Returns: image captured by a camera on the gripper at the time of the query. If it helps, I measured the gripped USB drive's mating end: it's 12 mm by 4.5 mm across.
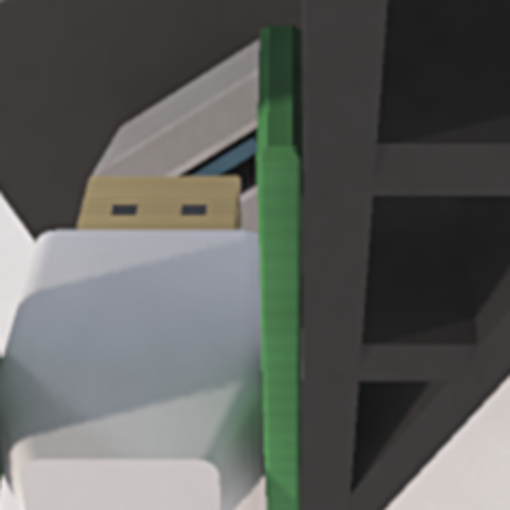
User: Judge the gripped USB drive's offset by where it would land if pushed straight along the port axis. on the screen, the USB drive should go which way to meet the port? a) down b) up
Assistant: a

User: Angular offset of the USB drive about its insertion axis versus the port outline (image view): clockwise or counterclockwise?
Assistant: clockwise

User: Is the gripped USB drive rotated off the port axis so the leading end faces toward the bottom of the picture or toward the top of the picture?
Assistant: Up

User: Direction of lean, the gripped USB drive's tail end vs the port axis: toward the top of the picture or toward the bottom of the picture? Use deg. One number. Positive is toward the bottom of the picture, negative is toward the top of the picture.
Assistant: +12.6

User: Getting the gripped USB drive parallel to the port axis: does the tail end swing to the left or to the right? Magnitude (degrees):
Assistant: Left, 1.3°

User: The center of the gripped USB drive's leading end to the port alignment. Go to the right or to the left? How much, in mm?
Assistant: Right, 2.7 mm

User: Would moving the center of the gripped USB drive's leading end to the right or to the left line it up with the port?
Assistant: Right

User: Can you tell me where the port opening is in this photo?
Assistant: x=219, y=179

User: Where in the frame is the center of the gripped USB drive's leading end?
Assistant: x=166, y=200

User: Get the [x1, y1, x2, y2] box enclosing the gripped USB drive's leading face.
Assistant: [89, 175, 241, 224]

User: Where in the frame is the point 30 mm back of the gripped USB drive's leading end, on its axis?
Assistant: x=132, y=427

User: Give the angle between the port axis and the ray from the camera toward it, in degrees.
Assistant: 15.5°

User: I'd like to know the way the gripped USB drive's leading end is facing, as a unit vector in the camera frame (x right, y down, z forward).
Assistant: [0.00, -0.59, 0.80]

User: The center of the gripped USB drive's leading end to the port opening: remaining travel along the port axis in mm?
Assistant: 21.5 mm

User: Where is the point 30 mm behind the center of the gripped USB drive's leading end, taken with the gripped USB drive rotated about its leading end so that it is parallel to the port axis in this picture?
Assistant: x=114, y=334
